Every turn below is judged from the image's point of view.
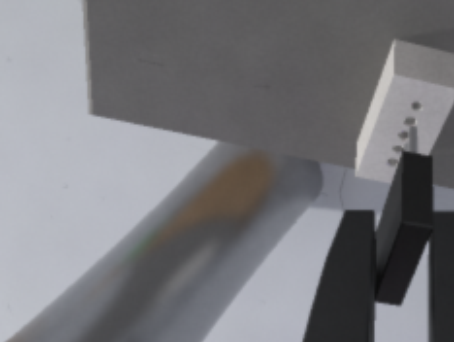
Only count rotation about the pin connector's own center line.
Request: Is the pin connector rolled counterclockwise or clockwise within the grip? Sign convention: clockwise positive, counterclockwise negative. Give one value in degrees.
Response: 13.4
